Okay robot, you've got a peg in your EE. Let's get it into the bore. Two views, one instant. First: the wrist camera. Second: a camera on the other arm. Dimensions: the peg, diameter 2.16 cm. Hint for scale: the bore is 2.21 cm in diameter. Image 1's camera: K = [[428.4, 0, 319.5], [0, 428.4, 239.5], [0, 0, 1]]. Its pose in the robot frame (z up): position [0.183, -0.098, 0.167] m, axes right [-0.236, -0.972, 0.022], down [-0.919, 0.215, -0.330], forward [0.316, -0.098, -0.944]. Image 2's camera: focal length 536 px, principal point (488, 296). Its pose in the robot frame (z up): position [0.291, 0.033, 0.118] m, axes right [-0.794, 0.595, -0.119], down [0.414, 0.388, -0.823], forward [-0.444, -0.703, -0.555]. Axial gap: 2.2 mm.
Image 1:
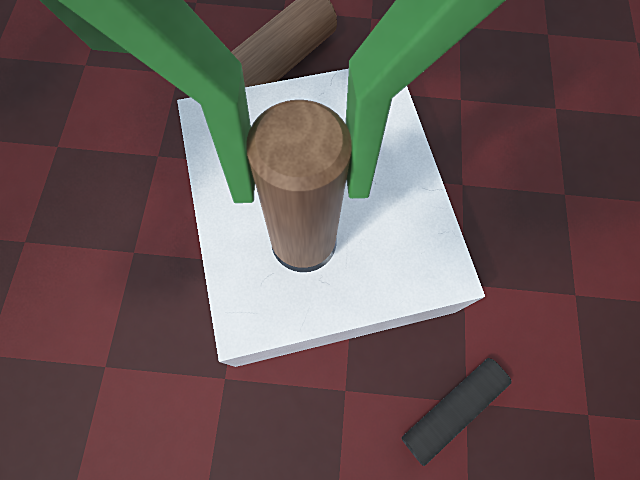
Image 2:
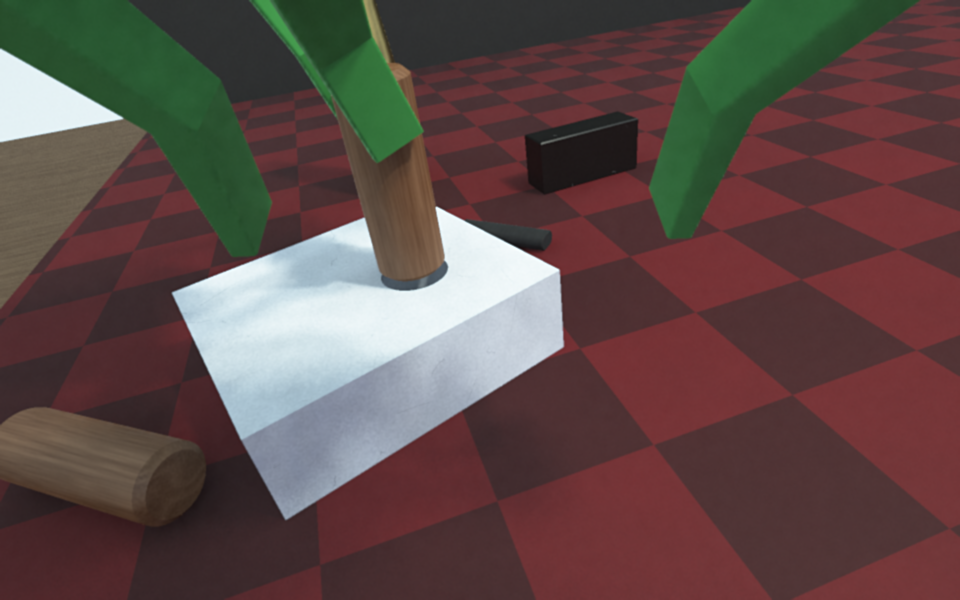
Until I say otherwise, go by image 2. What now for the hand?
It's lined up and straight, so push it straight in.
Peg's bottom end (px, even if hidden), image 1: (303, 238)
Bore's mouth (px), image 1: (303, 240)
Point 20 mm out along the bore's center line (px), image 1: (302, 218)
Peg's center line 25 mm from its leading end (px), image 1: (302, 207)
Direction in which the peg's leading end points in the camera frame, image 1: [-0.02, 0.33, 0.94]
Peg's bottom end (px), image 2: (413, 266)
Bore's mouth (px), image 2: (414, 272)
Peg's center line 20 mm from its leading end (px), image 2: (400, 209)
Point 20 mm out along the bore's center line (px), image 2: (401, 216)
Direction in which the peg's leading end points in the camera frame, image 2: [0.12, 0.82, 0.55]
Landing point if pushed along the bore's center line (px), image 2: (414, 272)
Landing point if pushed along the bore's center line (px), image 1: (303, 240)
